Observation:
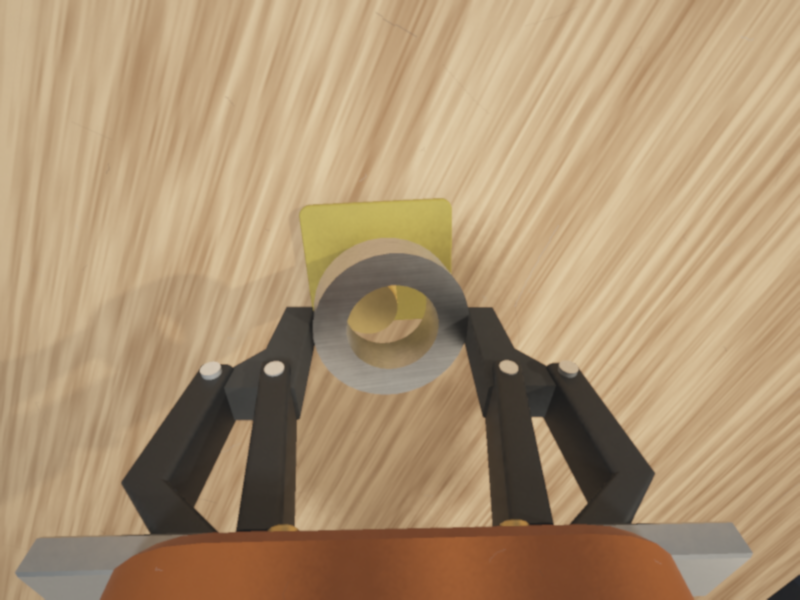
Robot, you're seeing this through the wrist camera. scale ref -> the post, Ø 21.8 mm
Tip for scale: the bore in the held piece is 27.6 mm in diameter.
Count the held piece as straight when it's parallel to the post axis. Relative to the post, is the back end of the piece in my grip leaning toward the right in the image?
Yes

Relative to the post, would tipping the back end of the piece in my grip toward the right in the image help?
No

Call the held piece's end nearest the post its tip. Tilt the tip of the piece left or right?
Right

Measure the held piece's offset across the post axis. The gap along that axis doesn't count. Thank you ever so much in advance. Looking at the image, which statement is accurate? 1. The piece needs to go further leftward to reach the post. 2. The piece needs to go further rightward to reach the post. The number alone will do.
1

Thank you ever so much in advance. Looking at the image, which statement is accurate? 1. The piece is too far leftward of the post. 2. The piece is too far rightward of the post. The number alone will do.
2

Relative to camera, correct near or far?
Far

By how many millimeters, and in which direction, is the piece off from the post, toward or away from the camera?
6.3 mm toward the camera

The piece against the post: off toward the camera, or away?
toward the camera
